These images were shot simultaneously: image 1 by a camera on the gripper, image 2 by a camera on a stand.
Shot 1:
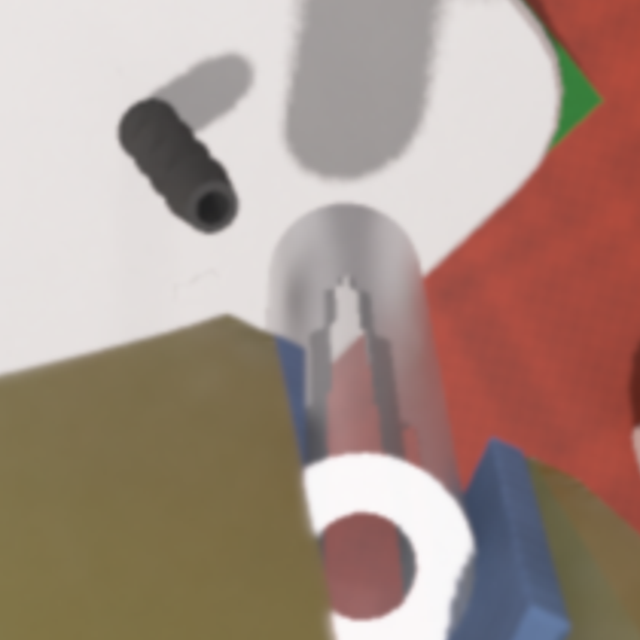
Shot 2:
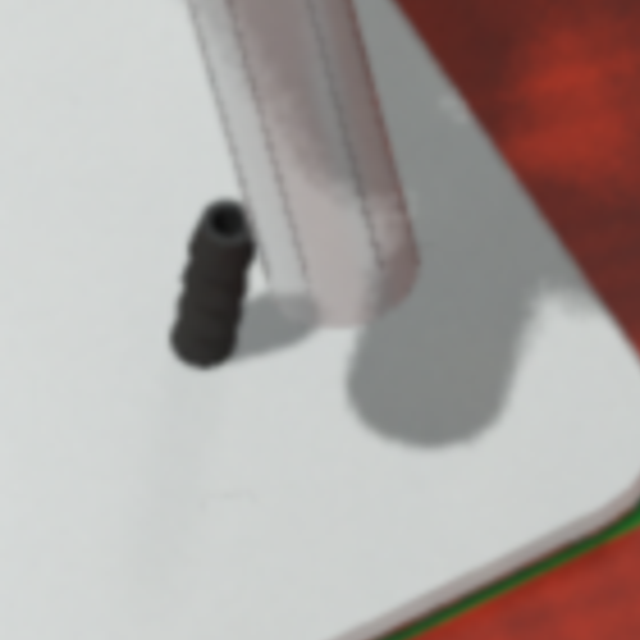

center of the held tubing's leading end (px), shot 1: [344, 278]
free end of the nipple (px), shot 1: [212, 207]
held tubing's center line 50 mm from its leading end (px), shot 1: [361, 541]
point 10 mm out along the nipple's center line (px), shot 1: [258, 263]
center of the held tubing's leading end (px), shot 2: [344, 274]
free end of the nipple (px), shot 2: [228, 221]
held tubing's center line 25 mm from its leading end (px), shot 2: [275, 23]
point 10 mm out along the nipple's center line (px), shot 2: [244, 145]
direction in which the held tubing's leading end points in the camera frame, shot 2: [0.13, 0.73, 0.67]
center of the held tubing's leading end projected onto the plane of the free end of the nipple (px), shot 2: [338, 300]
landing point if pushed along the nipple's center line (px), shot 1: [327, 259]
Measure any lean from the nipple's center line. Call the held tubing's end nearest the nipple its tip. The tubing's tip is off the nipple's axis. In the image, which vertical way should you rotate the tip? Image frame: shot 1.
Up
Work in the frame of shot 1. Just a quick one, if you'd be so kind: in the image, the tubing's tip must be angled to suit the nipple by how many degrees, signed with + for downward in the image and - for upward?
-9°
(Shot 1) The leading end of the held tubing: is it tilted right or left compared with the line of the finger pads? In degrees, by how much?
0°
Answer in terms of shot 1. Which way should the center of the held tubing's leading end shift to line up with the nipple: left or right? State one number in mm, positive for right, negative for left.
-8.5
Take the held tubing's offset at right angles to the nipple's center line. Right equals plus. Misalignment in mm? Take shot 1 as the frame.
8.5 mm
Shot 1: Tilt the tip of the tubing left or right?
Left
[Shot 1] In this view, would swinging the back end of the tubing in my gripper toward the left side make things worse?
Yes
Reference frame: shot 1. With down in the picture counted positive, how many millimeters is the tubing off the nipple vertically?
5.0 mm
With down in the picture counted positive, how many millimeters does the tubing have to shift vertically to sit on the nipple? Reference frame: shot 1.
-5.0 mm
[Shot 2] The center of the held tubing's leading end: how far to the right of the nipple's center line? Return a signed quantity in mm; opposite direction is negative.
8.8
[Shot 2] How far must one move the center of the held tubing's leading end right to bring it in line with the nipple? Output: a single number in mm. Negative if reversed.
-8.8
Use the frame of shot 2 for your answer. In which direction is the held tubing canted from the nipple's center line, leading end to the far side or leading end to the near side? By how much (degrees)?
near side, 8°
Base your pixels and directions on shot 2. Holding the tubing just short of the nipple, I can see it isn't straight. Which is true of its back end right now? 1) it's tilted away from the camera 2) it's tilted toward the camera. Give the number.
1
